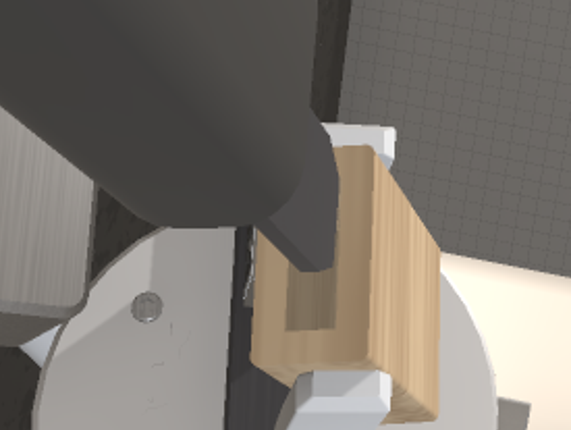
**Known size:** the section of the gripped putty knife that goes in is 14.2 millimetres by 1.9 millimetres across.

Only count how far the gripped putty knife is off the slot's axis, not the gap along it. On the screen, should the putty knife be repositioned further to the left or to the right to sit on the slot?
It should be repositioned further to the left.

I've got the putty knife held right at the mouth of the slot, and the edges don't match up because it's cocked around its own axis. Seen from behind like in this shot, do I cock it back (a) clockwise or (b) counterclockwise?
b

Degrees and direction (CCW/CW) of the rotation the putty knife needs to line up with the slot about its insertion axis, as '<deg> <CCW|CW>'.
2 CCW

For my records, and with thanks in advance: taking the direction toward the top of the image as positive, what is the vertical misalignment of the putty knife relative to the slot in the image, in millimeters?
-0.9 mm

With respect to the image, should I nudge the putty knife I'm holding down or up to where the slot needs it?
up
